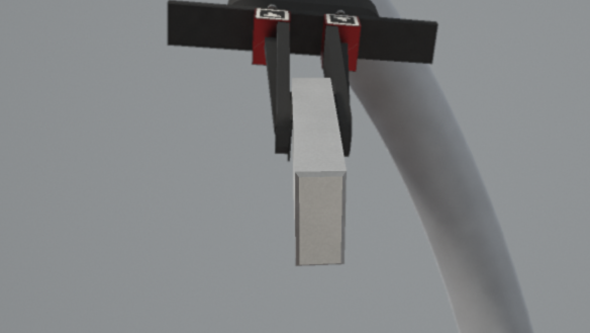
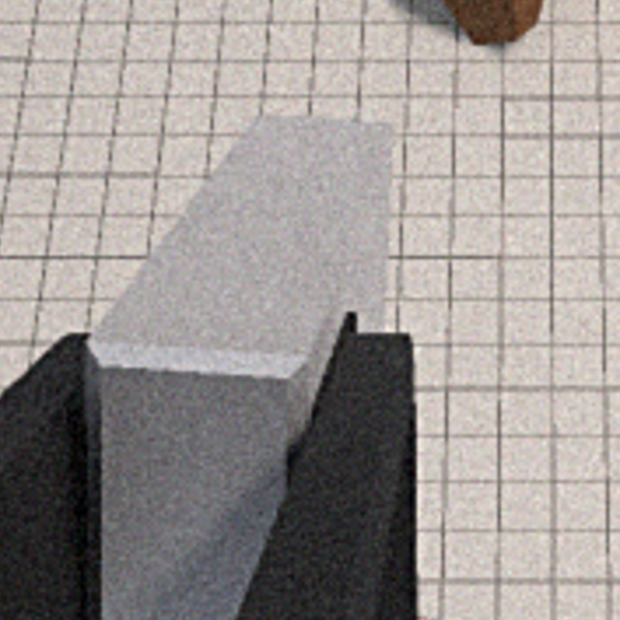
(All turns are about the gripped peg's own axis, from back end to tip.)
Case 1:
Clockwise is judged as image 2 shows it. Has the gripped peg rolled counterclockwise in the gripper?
No
